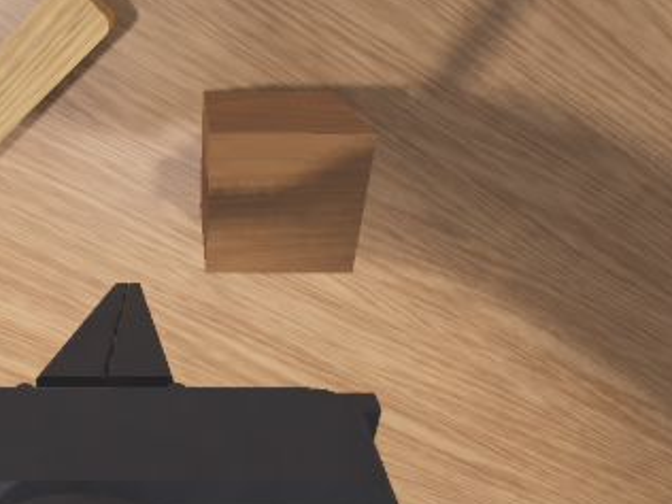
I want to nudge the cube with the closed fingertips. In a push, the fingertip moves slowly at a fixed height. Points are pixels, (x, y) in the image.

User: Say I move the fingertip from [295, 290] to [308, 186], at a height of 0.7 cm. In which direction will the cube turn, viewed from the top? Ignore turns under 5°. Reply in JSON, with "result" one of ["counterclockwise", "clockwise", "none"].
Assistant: {"result": "counterclockwise"}
